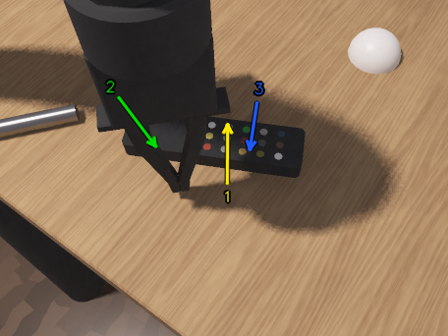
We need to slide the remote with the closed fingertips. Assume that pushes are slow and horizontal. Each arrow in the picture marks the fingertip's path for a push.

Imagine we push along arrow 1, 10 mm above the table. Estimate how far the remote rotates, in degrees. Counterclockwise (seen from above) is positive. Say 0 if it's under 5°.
29
